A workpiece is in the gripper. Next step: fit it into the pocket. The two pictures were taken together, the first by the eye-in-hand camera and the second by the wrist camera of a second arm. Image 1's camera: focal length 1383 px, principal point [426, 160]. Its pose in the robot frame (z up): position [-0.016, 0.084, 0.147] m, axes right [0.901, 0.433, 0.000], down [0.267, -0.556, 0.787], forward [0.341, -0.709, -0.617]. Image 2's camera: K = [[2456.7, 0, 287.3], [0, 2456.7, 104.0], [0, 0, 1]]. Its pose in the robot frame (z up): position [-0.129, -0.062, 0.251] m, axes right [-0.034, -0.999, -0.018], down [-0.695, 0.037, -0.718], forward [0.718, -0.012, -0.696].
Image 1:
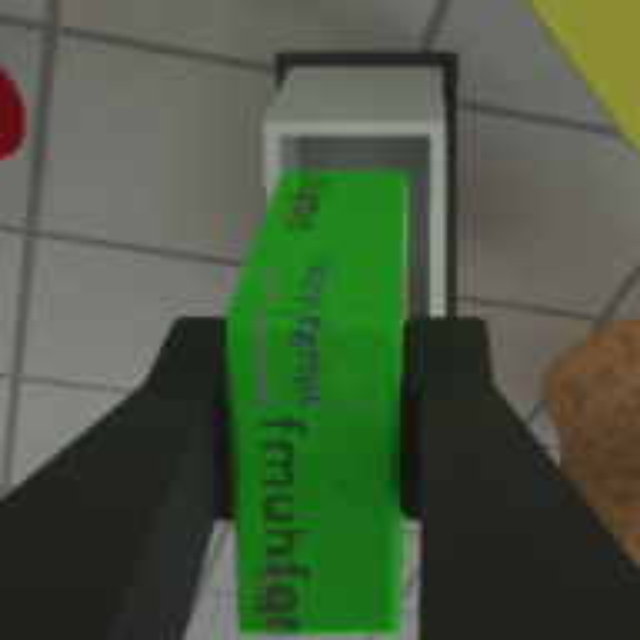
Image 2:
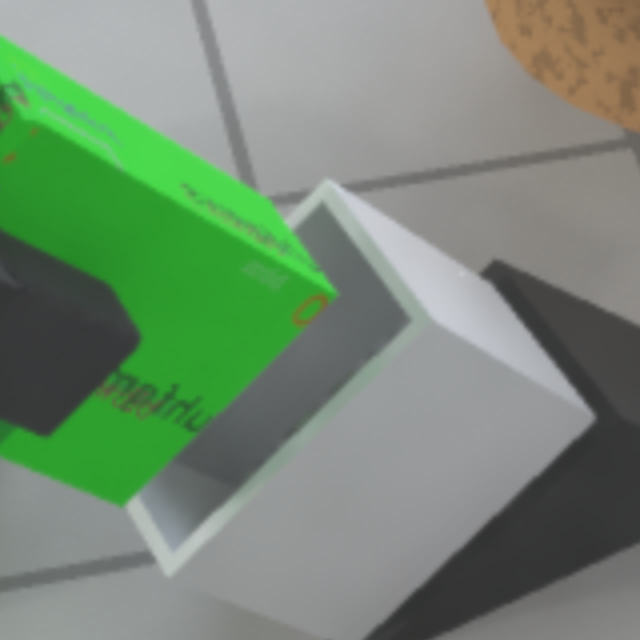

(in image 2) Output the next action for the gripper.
It's lined up and straight, so push it straight in.
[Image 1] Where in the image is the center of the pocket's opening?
[356, 268]
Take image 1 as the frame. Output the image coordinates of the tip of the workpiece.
[346, 293]
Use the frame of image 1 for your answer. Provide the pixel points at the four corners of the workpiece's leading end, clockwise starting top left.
[288, 176], [399, 176], [401, 404], [294, 404]
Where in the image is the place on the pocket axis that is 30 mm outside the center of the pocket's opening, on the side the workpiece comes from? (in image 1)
[343, 356]
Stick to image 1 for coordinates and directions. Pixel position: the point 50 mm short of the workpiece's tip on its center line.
[315, 481]
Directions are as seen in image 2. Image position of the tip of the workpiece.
[200, 354]
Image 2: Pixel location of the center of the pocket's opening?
[248, 375]
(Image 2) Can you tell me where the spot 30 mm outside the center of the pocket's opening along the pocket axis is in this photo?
[80, 288]
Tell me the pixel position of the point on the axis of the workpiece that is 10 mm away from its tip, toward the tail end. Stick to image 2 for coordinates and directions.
[145, 326]
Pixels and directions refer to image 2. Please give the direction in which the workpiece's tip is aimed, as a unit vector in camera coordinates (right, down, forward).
[0.55, 0.37, 0.75]
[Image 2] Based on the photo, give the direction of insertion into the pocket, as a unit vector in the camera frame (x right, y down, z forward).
[0.55, 0.37, 0.75]
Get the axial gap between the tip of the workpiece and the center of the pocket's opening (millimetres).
9.6 mm
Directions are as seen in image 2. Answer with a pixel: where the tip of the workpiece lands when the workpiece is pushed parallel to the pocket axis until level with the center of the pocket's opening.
[251, 380]
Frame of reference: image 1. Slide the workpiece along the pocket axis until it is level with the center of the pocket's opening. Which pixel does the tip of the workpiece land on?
[350, 268]
